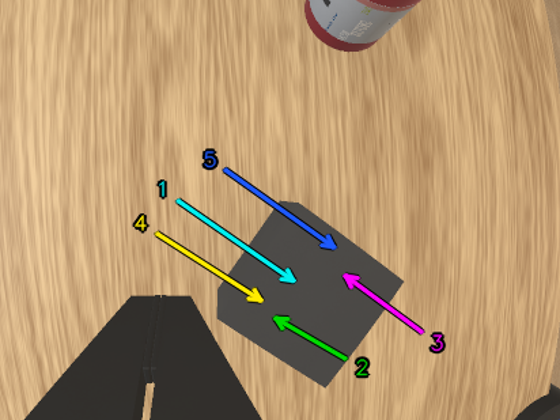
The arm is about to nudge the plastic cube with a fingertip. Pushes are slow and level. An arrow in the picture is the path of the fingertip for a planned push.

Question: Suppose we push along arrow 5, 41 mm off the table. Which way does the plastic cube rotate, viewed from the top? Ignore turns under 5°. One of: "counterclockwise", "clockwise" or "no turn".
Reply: clockwise

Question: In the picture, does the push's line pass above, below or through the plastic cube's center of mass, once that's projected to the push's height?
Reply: Above it

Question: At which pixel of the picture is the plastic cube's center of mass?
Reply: (301, 286)

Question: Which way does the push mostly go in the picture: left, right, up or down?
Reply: right

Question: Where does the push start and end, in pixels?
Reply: From (225, 170) to (333, 247)
